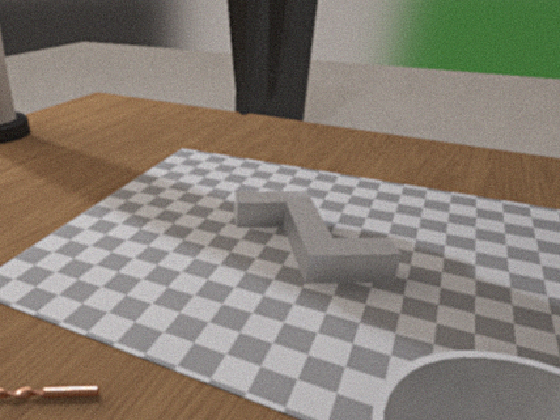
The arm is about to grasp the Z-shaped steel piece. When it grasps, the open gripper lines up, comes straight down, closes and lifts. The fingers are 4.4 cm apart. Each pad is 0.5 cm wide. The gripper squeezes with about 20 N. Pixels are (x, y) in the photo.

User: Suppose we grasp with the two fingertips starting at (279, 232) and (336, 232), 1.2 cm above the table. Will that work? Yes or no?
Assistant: Yes
